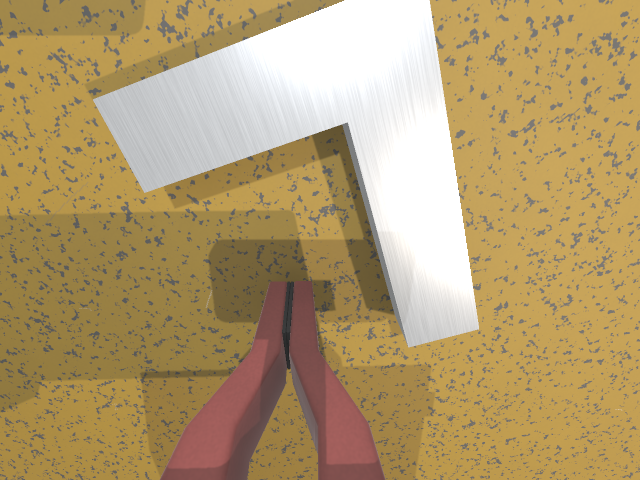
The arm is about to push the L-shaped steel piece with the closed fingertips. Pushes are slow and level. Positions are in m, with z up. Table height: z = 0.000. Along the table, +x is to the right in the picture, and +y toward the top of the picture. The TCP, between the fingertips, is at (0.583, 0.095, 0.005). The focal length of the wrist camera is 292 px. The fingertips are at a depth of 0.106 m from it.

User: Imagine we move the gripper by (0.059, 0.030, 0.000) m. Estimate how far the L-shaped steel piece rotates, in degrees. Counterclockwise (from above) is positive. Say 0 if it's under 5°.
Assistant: 37
